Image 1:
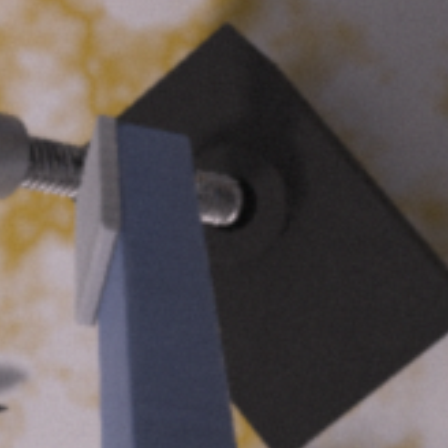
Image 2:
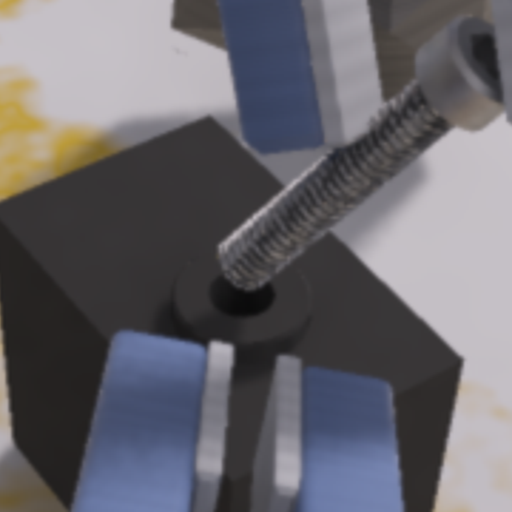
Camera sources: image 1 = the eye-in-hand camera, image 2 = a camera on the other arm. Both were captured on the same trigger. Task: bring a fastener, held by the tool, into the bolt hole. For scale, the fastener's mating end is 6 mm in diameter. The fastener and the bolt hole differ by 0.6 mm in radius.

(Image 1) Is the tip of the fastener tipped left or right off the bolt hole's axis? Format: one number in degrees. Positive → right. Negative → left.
33.4
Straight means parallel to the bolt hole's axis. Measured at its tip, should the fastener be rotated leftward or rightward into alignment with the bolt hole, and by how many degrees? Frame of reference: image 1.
Leftward, 33.4°
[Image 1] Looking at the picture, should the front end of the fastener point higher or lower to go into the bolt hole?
higher
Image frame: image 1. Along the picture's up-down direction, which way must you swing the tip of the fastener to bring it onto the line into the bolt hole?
Upward
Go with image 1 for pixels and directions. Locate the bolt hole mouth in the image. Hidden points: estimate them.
(228, 203)
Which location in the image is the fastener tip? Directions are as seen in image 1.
(225, 201)
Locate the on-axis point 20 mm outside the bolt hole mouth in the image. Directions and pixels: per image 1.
(195, 196)
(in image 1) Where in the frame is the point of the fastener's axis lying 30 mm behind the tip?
(33, 163)
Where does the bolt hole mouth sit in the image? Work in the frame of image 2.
(241, 293)
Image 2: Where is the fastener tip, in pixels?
(239, 266)
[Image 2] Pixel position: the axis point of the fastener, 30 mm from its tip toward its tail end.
(424, 111)
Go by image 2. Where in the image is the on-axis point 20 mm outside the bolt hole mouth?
(249, 148)
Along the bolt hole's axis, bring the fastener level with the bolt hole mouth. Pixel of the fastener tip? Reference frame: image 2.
(238, 294)
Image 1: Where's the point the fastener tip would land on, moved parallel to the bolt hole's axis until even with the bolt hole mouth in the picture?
(231, 202)
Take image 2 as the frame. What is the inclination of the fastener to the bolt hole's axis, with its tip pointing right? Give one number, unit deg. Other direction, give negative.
-33.1
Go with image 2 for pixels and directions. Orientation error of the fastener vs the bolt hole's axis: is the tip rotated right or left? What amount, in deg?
Left, 33.1 degrees
